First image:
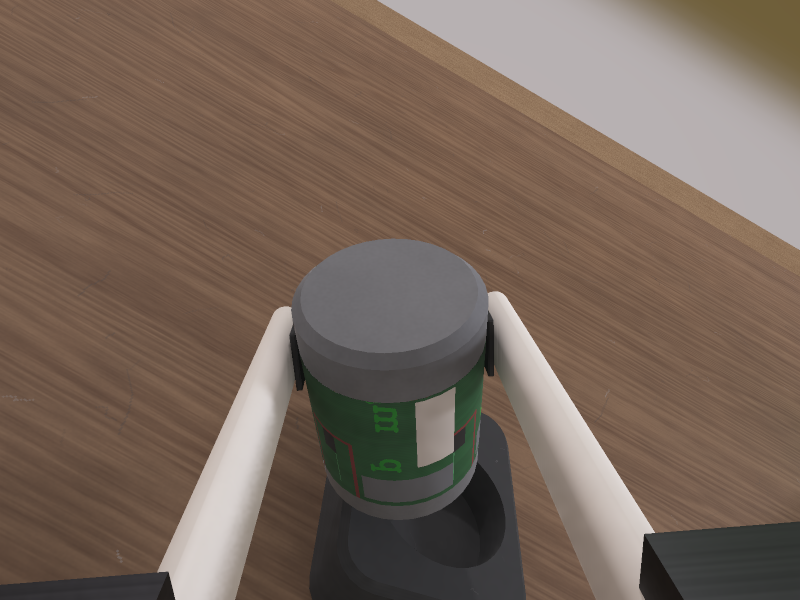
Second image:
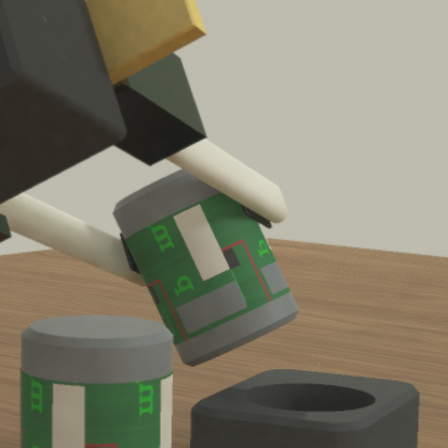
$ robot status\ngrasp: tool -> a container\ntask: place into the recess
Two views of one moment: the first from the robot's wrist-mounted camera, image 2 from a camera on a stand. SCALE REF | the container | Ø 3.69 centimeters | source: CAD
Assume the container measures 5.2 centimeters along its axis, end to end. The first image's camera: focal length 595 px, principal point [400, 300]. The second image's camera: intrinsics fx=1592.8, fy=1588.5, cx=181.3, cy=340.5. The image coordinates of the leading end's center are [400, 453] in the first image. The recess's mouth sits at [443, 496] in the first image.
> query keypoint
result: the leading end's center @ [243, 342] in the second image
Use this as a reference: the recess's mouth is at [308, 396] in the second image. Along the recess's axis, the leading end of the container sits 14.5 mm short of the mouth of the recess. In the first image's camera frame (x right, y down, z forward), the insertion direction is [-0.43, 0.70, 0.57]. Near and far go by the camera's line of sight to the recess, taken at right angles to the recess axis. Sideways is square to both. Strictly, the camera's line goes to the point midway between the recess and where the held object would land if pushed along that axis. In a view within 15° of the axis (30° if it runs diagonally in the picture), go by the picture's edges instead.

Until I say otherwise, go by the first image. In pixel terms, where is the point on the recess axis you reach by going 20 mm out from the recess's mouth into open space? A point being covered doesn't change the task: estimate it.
[481, 455]

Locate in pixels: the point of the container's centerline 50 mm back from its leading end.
[389, 296]

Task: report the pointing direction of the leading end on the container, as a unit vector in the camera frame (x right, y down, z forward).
[0.04, 0.76, 0.65]

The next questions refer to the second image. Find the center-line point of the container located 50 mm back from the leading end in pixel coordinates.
[170, 185]

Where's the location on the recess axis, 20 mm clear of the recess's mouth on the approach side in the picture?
[311, 328]

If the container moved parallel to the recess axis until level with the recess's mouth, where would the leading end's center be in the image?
[242, 391]

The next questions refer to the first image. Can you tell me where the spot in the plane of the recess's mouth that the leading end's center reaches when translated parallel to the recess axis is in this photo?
[376, 484]

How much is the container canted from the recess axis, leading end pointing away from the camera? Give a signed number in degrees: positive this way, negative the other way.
18

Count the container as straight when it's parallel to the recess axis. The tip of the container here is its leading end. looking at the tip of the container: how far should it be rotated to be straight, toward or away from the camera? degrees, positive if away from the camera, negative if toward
-18°

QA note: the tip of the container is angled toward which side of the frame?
Right

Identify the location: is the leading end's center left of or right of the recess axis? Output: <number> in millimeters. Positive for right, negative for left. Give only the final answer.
-15.1

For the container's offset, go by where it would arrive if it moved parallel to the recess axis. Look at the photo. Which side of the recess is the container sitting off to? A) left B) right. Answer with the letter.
A

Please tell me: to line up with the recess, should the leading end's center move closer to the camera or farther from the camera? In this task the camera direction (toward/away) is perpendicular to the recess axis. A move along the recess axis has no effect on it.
Farther
